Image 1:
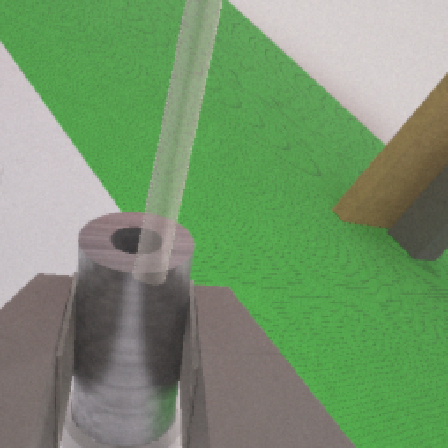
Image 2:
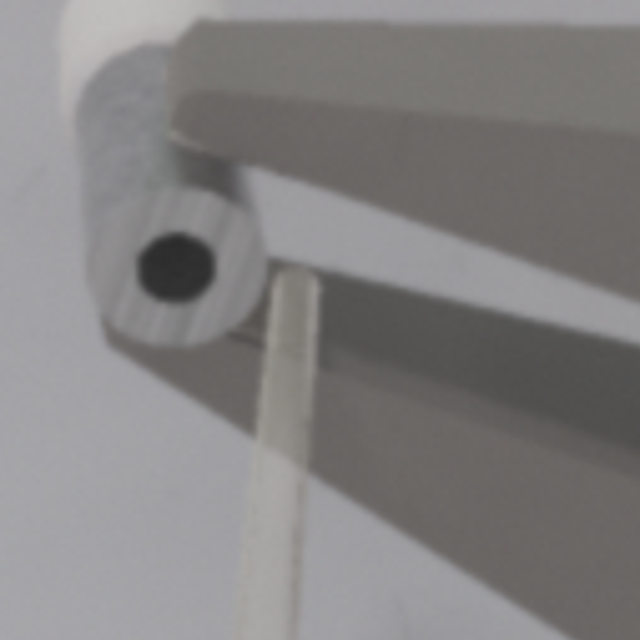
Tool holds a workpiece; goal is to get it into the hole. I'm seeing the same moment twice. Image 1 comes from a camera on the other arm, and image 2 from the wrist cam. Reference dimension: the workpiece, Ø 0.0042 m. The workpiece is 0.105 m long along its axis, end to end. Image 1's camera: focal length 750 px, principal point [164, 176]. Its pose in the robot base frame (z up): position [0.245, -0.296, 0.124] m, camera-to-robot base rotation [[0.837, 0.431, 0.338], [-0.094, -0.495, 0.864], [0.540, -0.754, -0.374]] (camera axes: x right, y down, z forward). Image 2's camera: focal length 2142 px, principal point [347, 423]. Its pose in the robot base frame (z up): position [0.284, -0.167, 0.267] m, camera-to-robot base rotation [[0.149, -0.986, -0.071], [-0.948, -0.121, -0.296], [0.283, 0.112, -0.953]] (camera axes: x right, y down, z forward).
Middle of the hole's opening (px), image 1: [136, 240]
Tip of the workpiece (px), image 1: [148, 277]
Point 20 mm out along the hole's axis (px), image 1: [146, 107]
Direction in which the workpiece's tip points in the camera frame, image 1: [-0.19, 0.95, 0.26]
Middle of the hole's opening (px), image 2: [176, 268]
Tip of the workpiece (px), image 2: [296, 288]
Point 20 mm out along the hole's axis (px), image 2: [191, 387]
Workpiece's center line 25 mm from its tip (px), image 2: [286, 396]
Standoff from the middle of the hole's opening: 1.2 mm
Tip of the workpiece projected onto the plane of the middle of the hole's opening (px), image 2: [294, 282]
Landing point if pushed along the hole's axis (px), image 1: [148, 284]

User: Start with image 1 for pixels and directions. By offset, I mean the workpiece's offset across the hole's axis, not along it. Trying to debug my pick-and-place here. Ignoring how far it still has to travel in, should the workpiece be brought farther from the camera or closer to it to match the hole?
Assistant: Farther

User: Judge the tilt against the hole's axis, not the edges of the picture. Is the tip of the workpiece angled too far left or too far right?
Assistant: Too far left

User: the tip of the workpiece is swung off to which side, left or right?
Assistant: left

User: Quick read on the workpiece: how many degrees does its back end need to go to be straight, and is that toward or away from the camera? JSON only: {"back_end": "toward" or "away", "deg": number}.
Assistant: {"back_end": "toward", "deg": 11}

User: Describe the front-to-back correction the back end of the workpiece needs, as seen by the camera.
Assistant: Leaning toward the camera

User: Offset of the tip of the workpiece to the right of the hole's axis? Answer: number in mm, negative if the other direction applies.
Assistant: 2.0
